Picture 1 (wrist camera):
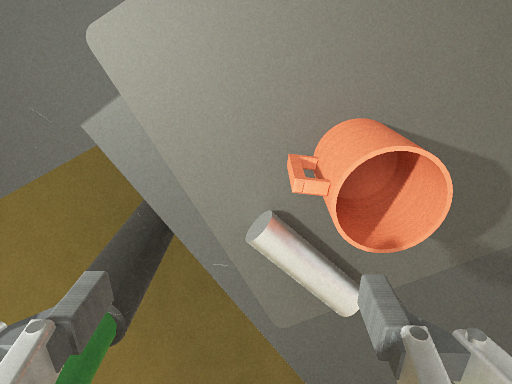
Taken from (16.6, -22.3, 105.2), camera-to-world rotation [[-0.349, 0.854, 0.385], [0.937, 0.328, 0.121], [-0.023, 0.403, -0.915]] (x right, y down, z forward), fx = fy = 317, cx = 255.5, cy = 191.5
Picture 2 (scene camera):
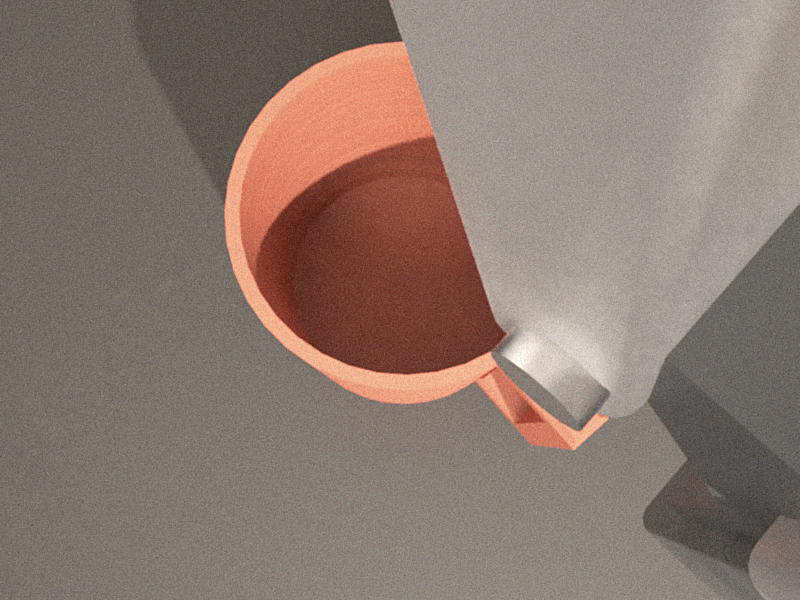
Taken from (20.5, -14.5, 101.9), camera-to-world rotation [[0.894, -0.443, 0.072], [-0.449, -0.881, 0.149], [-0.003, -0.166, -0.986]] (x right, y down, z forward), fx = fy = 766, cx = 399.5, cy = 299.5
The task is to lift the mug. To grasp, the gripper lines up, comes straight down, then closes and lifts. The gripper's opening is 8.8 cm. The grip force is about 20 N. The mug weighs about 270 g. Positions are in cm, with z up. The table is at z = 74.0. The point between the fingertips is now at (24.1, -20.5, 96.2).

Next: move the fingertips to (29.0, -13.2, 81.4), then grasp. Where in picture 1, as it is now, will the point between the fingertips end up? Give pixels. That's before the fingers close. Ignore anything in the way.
(310, 237)

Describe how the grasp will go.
A finger hits the mug on the way in.
